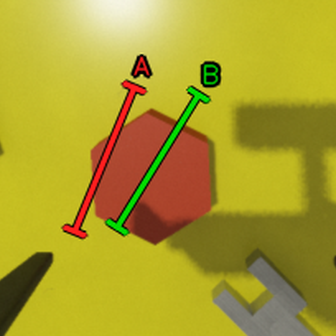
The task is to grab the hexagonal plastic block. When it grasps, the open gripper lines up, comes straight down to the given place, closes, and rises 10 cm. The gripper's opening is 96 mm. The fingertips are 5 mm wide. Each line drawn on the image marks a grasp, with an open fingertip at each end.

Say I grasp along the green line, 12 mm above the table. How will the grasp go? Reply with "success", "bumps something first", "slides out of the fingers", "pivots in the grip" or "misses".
success
